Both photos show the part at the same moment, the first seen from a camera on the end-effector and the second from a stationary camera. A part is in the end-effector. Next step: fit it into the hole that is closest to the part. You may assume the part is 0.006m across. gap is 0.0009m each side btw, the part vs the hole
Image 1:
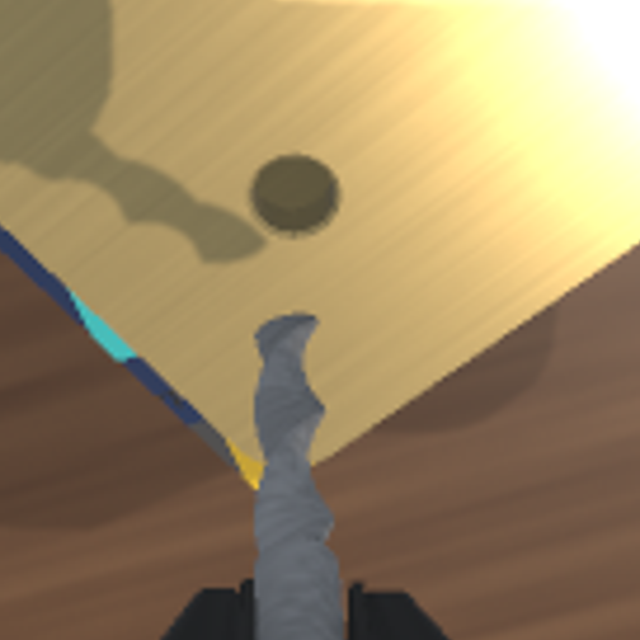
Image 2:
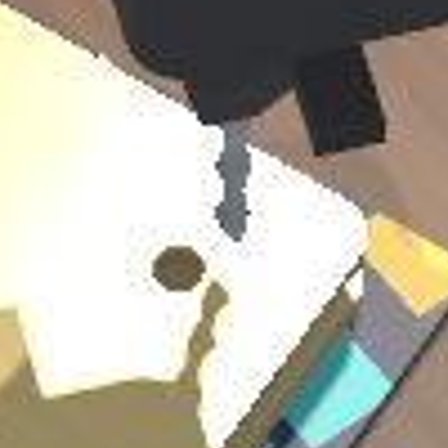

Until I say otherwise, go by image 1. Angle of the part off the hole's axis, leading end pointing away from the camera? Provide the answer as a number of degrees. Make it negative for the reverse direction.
1

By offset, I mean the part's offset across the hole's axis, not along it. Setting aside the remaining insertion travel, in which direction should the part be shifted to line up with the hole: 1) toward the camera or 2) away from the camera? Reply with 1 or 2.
1
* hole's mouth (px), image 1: (293, 197)
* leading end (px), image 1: (286, 328)
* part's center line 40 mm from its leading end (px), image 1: (298, 619)
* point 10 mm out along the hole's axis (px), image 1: (297, 246)
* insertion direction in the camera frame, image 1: [-0.02, -0.51, 0.86]
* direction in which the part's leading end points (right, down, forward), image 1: [-0.01, -0.49, 0.87]
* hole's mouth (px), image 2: (178, 268)
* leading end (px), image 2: (230, 228)
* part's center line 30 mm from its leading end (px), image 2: (232, 130)
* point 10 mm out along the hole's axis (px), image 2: (179, 237)
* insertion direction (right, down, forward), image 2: [0.00, 0.38, 0.92]
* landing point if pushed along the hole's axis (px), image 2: (228, 261)
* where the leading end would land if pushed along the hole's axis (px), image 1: (284, 272)
